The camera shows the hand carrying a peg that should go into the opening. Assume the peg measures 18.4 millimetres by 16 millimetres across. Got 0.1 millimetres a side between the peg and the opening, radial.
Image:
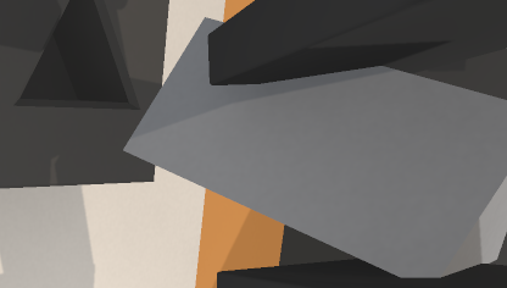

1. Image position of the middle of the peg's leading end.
[180, 105]
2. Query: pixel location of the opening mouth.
[83, 59]
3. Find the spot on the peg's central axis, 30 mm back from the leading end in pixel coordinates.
[410, 192]
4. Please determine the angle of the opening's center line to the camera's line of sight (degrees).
38°
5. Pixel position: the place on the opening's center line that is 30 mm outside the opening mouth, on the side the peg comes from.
[265, 57]
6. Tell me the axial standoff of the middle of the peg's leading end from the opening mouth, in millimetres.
13.5 mm
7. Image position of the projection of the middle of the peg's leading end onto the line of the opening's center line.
[152, 58]
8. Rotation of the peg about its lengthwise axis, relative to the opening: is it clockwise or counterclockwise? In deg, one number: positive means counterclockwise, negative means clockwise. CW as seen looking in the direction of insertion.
+1
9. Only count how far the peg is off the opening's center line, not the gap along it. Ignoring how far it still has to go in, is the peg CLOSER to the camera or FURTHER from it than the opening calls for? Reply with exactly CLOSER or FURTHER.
FURTHER
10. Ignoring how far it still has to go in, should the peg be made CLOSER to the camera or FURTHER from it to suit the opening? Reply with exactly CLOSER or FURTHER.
CLOSER
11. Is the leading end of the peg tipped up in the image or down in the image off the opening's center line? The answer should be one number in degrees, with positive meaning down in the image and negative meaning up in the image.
-14
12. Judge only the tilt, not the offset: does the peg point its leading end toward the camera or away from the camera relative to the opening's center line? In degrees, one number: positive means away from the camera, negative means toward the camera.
-8
